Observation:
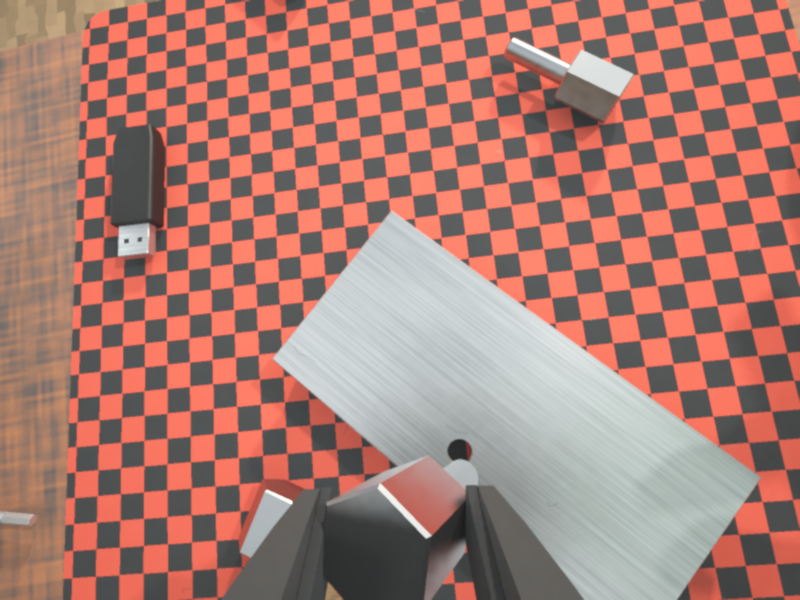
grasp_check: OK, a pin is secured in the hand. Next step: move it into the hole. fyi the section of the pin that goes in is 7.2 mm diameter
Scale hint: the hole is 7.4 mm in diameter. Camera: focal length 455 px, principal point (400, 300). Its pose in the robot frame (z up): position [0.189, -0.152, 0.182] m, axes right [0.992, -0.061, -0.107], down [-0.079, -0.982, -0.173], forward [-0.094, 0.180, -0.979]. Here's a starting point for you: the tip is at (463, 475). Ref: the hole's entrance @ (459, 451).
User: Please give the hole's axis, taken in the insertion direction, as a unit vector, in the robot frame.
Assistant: [0.00, 0.00, -1.00]

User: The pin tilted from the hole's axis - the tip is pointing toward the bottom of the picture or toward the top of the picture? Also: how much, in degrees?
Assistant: Up, 3°

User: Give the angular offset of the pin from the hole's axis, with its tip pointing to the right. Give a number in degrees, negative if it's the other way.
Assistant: +18

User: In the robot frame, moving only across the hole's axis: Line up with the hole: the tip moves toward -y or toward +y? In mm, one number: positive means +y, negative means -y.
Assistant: -0.1

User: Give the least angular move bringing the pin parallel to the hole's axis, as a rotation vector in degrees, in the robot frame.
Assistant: [-2, 18, 0]

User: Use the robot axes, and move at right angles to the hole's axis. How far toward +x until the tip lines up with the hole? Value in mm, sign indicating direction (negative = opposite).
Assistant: 0.0

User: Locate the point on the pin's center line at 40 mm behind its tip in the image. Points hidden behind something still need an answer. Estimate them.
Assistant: (382, 544)

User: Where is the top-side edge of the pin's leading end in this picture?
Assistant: (462, 463)

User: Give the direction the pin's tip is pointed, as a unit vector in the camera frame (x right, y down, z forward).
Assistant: [0.41, 0.11, 0.91]

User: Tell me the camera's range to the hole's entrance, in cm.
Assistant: 14.2 cm

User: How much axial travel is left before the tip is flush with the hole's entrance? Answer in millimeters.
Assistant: Can't tell exactly from nearly end-on: about 27 to 42 mm. A look from the side would settle it.

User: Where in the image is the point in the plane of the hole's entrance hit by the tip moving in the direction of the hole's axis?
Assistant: (459, 451)
